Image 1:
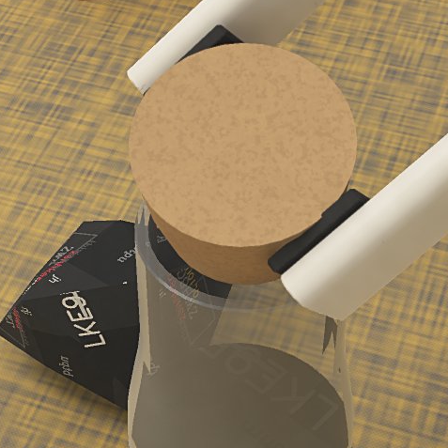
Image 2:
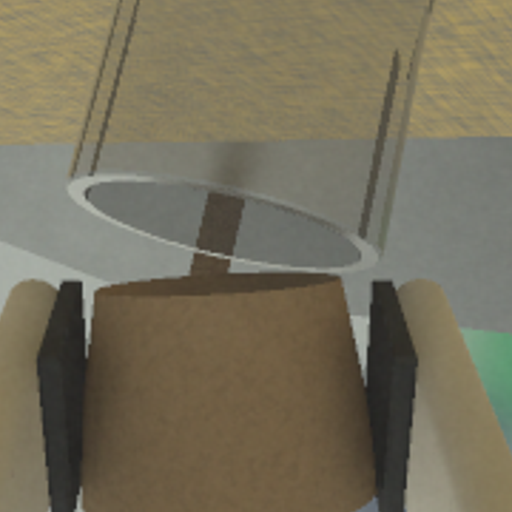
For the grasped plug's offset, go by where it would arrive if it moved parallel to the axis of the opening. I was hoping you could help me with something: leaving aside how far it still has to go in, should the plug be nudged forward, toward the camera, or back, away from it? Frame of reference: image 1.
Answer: back
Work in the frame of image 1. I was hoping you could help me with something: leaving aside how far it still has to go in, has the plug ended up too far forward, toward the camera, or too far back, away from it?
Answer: forward
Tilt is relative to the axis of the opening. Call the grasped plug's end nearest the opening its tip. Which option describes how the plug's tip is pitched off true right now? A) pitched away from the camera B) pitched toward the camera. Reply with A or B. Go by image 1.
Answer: A
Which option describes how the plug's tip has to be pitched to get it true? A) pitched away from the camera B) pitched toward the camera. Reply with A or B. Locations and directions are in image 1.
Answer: B
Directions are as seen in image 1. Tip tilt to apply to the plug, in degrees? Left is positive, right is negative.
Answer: +2°
